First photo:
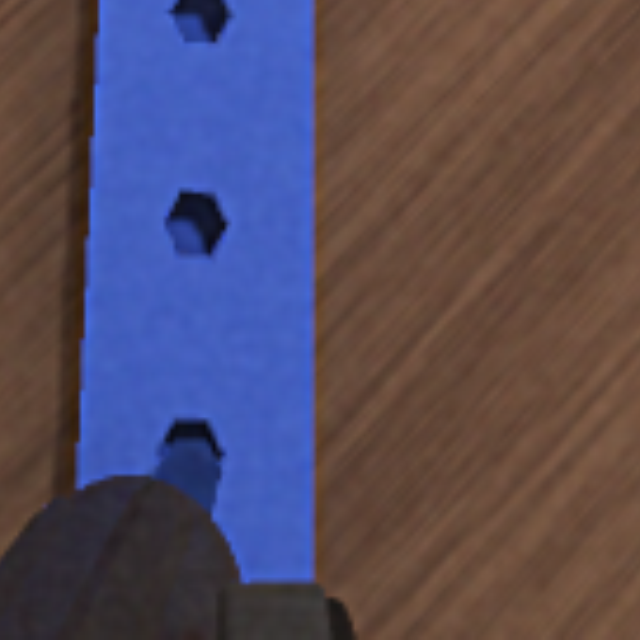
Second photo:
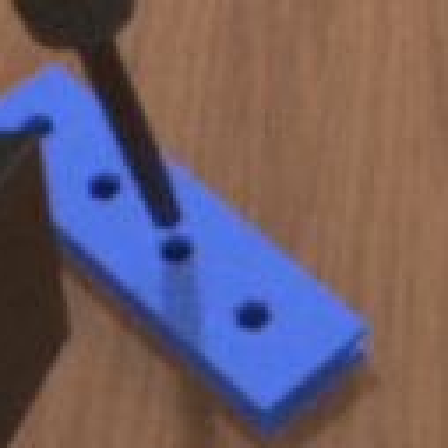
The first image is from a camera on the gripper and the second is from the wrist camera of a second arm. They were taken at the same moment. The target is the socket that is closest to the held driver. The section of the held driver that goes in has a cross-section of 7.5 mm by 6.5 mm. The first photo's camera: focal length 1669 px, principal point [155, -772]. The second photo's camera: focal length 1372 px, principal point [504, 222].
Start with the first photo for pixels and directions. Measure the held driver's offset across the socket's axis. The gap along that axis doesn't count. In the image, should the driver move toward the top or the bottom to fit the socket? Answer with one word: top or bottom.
bottom

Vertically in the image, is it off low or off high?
High
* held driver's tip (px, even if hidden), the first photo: [191, 471]
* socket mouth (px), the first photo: [189, 456]
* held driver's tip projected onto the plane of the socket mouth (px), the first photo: [189, 447]

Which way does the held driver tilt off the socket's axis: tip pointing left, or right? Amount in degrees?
right, 6°

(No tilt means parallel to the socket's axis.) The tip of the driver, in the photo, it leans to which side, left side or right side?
right
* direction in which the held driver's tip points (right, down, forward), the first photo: [0.10, 0.46, 0.88]
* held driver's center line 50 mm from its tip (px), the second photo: [102, 62]

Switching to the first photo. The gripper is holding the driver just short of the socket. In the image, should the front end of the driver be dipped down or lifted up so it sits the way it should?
up

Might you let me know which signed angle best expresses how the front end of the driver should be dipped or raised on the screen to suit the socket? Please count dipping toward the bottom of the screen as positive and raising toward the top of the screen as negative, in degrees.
-4°
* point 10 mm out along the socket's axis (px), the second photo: [171, 221]
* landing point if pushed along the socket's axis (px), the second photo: [173, 246]
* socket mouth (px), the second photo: [176, 248]
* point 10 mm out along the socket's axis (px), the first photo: [191, 480]
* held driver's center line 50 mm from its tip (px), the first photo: [147, 577]
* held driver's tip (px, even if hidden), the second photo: [168, 219]
